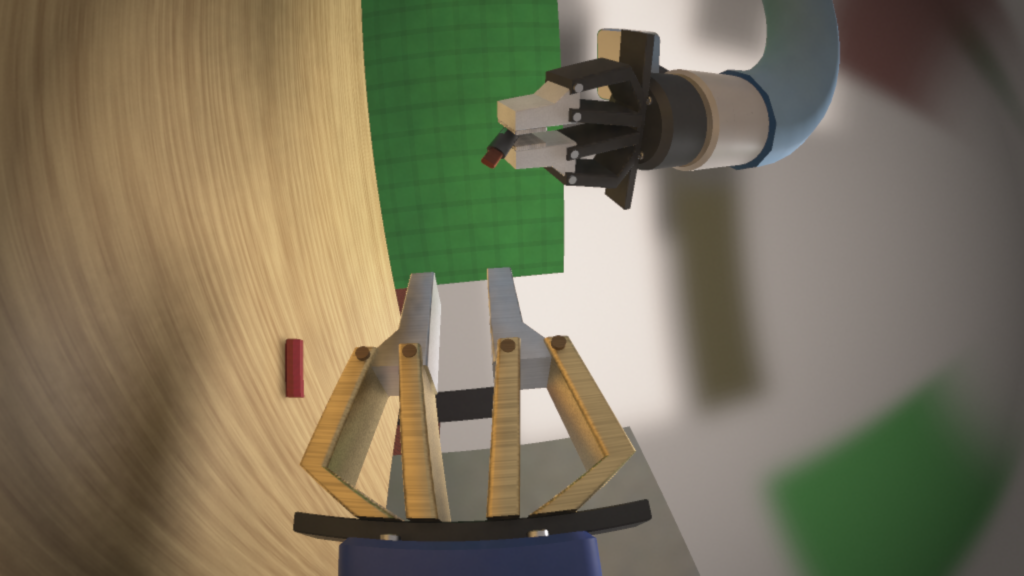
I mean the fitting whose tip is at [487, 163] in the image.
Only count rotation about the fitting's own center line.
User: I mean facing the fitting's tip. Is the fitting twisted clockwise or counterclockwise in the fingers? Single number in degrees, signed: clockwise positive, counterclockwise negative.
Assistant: +30

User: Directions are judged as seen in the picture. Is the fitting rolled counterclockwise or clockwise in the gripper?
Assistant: Clockwise

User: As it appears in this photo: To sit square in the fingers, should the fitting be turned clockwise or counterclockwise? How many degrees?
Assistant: Counterclockwise, 30°
